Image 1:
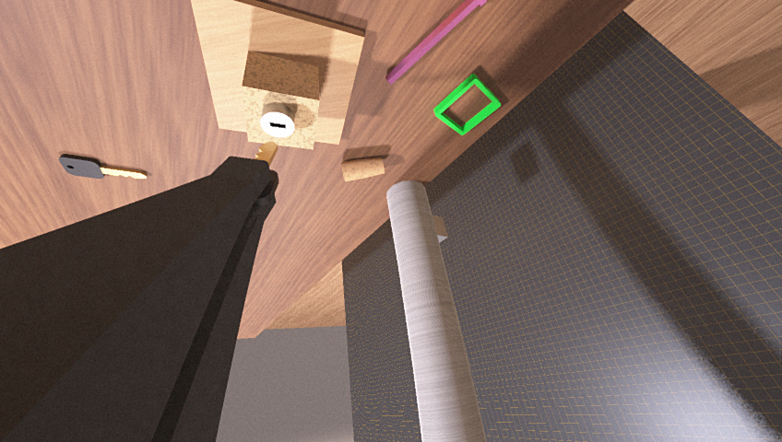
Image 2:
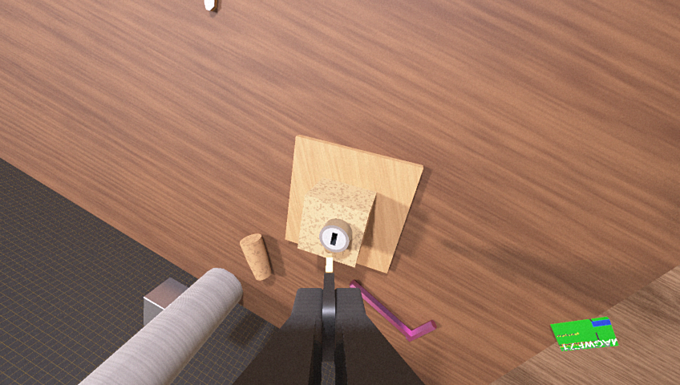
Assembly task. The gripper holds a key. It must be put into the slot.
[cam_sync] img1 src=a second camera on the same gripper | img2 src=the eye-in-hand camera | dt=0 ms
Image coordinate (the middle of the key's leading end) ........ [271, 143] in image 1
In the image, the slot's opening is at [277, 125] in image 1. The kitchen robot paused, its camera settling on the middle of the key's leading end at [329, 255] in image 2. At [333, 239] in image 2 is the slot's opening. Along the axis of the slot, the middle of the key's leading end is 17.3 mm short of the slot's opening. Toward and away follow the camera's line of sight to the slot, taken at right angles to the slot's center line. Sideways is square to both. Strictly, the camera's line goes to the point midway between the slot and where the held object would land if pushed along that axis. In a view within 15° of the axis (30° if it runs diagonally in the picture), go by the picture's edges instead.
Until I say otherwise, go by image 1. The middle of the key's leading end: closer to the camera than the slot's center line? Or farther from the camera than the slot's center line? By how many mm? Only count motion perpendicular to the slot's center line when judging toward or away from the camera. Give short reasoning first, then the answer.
Image 1: leading end at [271, 143], slot at [277, 125]
Image 2: leading end at [329, 255], slot at [333, 239]
Let g be the gap along the axis, d the offset away from image 1's camera, and s the offset to the right in image 1
s ≈ -2.6 mm
In image 1 it looks 9.8 mm out along the axis: 0.66 g + 0.75 d + 0.01 s = 9.8
In image 2 it looks 1.8 mm across the axis (right is positive): -0.99 d + 0.17 s = 1.8
Solving: g = 17.5 mm, d = -2.3 mm
Final answer: 2.3 mm closer
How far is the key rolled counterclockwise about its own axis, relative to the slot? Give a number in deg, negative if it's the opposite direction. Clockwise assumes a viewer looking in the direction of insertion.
10
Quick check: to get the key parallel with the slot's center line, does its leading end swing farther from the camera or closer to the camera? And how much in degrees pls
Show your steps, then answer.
Leading end at [271, 143]
10 mm back along its center line: [266, 152]
If it were straight, that would be at [270, 157]
The difference has a component of 3.5 px closer to the camera
At about 1.37 px/mm, that's 3.5 / 1.37 = 2.6 mm
Its tail end leans asin(2.6 / 10) = 15° that way, so its leading end points farther from the camera
Final answer: 15 deg closer
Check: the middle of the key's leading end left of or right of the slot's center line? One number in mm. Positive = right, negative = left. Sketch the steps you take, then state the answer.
Leading end at [271, 143], slot at [277, 125]
Gap along the axis ≈ 17.3 mm
Pushed straight in, it lands at [273, 121]
Its miss has a component of 5.0 px left
Scale that way ≈ 1.96 px/mm
Offset = 5.0 / 1.96 = 2.6 mm
Final answer: -2.6
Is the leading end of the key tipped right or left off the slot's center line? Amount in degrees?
11 deg right
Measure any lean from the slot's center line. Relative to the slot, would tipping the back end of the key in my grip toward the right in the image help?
Yes
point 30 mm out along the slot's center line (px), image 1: [274, 165]
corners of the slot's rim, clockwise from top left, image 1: [269, 121], [285, 124], [285, 128], [269, 126]
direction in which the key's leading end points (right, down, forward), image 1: [-0.07, -0.67, 0.74]
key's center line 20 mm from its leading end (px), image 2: [329, 280]
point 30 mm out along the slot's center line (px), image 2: [314, 274]
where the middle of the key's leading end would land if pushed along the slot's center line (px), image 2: [338, 236]
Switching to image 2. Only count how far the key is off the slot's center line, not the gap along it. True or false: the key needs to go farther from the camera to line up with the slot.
True
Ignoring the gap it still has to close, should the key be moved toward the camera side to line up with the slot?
No
